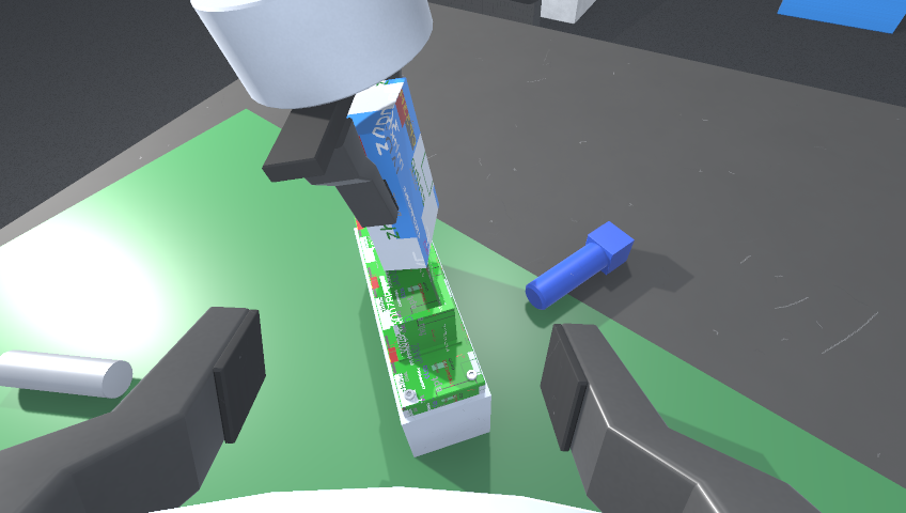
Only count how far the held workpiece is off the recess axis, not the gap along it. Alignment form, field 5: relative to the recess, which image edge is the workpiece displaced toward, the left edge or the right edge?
Right edge
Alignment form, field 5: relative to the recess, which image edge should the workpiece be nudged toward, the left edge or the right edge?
Left edge
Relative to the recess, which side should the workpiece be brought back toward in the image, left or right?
Left
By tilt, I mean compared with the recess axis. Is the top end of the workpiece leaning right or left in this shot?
Left.
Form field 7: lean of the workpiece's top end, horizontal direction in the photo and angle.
Left, 6°
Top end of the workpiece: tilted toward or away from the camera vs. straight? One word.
away
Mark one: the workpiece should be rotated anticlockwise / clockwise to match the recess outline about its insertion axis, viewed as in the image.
anticlockwise
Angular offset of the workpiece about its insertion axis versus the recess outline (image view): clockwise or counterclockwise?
clockwise
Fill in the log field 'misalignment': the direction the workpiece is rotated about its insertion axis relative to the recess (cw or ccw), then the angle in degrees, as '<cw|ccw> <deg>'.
cw 22
